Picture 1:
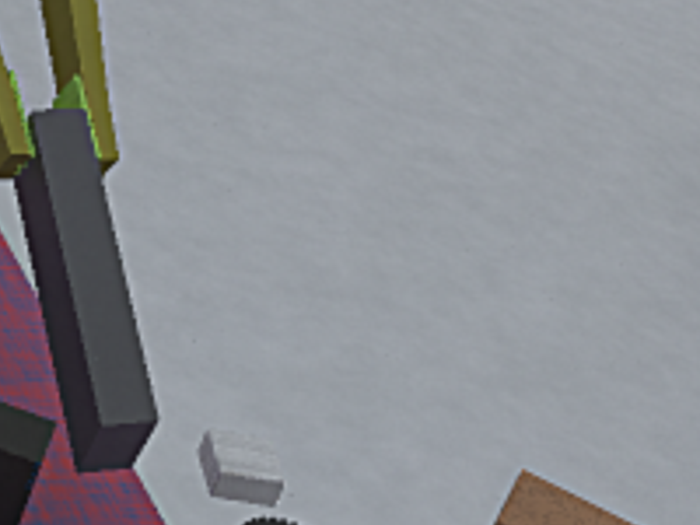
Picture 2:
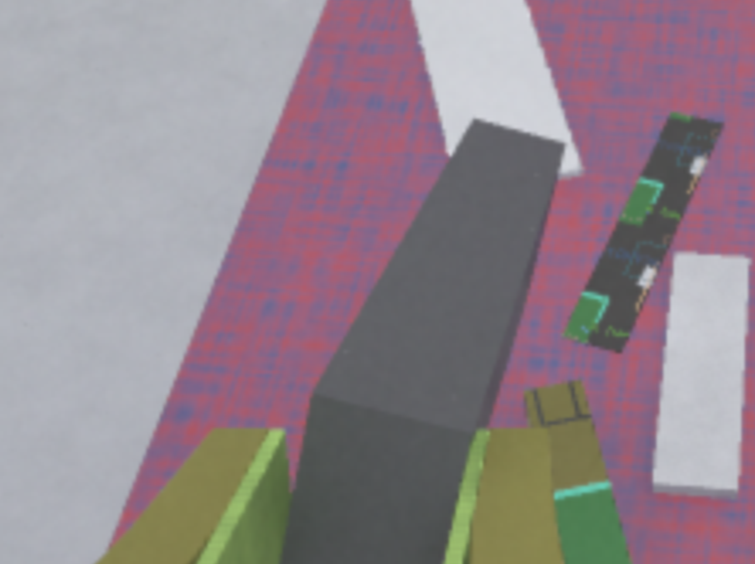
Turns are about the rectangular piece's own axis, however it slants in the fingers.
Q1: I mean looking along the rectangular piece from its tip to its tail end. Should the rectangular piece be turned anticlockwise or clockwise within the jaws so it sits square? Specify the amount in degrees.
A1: 15° clockwise

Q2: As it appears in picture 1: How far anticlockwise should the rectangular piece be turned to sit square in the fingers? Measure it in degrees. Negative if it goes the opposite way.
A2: -15

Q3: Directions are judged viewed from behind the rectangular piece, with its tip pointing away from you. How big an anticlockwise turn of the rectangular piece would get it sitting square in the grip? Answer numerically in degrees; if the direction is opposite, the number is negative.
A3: 15
